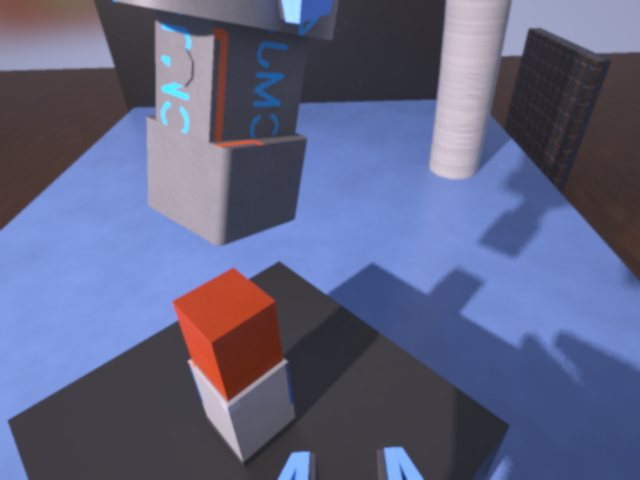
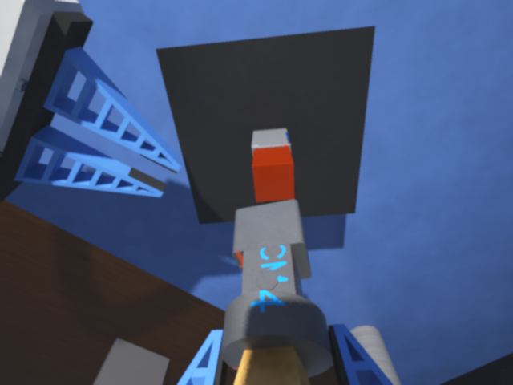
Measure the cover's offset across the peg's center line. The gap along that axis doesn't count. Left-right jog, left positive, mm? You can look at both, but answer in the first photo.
5.4 mm
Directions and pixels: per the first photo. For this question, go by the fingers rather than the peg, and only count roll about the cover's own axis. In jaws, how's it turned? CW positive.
-9°
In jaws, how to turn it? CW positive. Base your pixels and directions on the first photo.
+9°
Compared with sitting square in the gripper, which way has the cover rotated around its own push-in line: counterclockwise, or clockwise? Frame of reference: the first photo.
It has rotated counterclockwise, by 9 degrees.
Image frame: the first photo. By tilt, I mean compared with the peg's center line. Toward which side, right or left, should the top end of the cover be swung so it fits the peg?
left
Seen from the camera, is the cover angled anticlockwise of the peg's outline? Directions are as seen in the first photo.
Yes
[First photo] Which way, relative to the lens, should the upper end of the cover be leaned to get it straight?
Toward the lens
